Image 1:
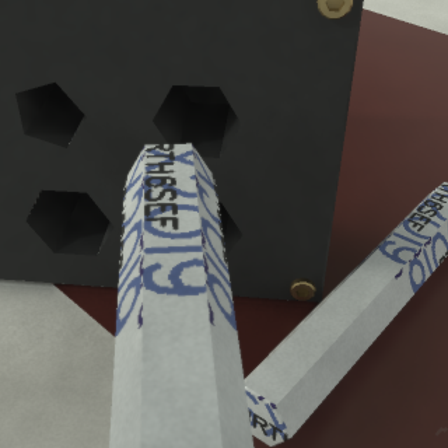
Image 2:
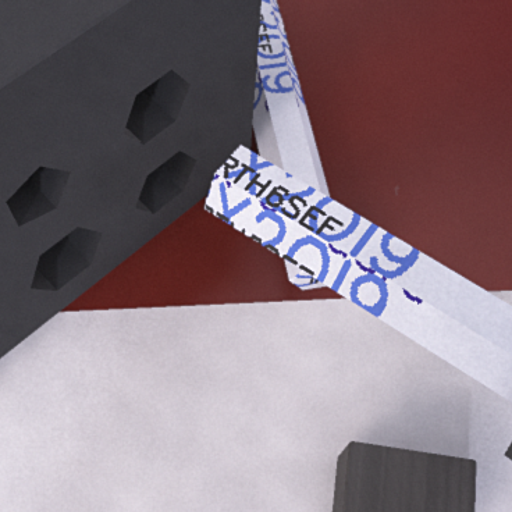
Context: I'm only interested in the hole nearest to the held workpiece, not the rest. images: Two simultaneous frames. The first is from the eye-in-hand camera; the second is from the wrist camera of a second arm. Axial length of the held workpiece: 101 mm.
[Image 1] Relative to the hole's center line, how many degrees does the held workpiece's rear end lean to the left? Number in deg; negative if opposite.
-10
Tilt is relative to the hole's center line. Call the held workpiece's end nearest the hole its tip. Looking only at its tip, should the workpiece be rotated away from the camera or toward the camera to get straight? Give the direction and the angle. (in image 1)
Toward the camera, 5°
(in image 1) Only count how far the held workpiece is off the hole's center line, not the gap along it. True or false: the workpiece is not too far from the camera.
True
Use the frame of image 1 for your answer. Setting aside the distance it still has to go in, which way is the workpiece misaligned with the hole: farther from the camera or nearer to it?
Nearer
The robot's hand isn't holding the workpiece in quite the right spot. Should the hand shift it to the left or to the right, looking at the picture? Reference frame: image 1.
It should shift it to the right.
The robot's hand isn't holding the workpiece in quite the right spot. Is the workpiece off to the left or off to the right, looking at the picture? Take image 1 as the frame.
It's off to the left.
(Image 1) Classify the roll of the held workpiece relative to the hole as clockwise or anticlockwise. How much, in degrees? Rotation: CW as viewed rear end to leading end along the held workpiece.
0°
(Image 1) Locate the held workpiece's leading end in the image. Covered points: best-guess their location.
(169, 178)
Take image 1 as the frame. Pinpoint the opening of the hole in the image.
(196, 122)
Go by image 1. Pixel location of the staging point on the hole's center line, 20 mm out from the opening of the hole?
(184, 171)
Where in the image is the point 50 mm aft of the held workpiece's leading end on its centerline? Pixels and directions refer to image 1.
(178, 370)
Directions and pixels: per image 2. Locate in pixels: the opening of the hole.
(157, 108)
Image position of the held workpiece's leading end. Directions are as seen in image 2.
(227, 179)
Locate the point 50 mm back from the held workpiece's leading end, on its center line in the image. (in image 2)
(430, 304)
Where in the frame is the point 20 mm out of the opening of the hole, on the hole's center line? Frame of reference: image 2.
(217, 163)
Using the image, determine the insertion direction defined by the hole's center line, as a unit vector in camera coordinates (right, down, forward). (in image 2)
[-0.68, -0.69, 0.26]
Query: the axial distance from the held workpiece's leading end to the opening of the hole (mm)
25 mm
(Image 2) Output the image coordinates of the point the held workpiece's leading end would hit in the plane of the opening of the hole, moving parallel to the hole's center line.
(150, 108)
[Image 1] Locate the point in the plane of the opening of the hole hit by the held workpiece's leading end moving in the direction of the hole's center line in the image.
(188, 115)
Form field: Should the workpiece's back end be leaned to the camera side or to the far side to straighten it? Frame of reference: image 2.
The back end should be leaned 3° to the camera side.
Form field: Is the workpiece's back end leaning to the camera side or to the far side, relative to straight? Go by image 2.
The back end leans 3° to the far side.
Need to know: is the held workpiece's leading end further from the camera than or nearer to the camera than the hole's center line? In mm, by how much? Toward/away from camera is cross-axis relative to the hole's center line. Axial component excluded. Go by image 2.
nearer, 2 mm
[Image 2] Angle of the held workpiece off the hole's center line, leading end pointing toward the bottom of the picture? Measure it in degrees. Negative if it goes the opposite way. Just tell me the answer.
10
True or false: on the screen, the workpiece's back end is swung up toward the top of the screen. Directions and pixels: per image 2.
True
